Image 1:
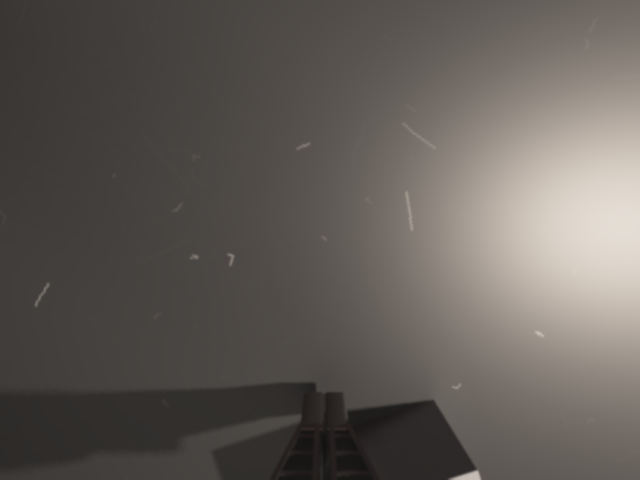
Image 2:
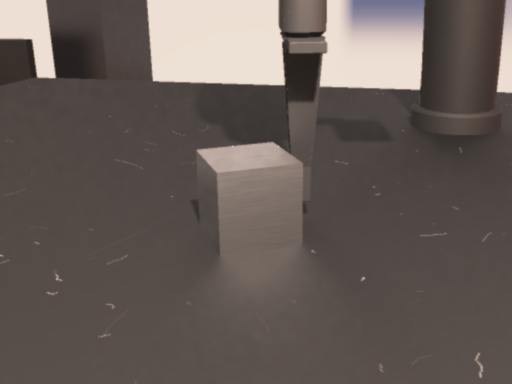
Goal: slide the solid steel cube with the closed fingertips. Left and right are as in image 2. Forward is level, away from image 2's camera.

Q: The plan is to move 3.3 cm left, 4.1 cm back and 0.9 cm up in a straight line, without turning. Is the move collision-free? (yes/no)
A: no
